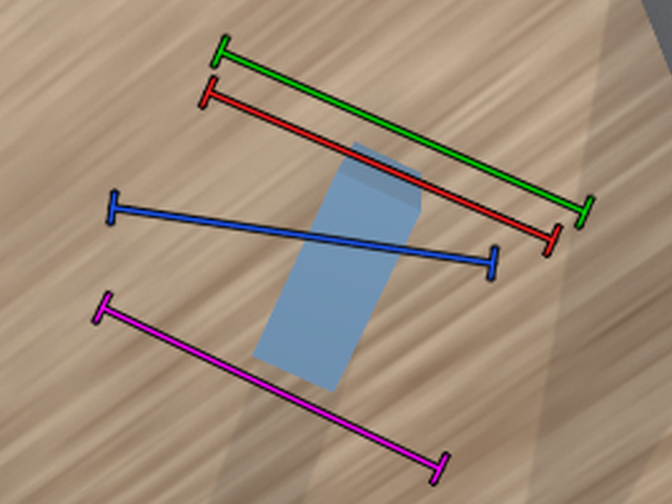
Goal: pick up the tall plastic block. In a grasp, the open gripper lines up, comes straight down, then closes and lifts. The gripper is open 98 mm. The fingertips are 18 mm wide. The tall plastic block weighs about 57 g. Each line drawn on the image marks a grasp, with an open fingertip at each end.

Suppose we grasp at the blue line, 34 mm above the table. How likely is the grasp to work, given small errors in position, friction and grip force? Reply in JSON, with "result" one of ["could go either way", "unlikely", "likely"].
{"result": "likely"}
